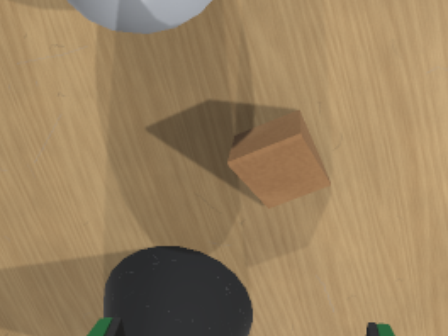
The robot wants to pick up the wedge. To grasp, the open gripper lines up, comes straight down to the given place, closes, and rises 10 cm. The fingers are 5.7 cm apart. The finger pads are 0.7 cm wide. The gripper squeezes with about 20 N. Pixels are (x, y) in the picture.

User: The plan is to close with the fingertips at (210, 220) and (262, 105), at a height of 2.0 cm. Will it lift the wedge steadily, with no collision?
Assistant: No
